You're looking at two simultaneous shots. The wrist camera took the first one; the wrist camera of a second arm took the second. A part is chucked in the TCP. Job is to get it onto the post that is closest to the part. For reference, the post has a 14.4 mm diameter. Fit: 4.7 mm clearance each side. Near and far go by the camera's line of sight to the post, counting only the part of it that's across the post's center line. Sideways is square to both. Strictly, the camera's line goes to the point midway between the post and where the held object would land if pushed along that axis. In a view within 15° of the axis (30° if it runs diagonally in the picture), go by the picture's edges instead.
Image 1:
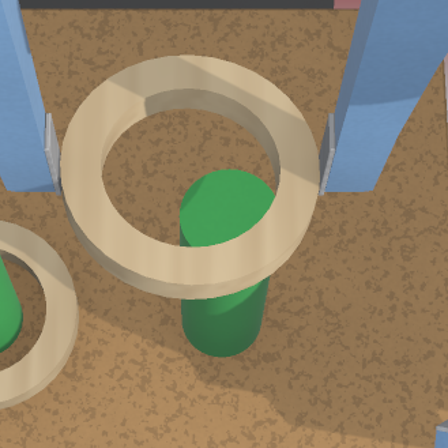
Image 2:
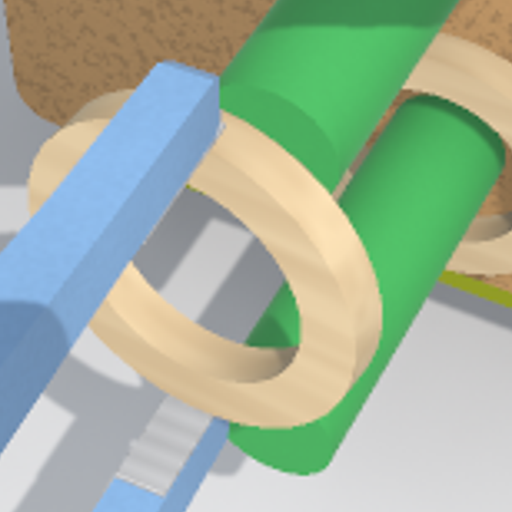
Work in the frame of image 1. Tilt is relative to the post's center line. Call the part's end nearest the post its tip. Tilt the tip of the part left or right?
Right

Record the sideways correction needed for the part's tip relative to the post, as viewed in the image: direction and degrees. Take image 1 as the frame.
Right, 3°

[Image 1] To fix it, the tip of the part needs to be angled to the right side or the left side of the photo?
It needs to be angled to the right side.

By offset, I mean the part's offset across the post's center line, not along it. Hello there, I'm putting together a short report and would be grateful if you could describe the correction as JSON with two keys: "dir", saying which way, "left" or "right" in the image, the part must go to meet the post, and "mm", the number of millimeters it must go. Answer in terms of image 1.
{"dir": "right", "mm": 6}

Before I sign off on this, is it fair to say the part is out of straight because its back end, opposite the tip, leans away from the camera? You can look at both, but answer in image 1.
Yes

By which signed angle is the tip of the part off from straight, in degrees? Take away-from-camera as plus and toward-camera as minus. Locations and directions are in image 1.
-5°

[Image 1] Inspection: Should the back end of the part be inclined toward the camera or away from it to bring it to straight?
The back end should be inclined 5° toward the camera.

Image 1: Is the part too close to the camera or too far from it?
Too far
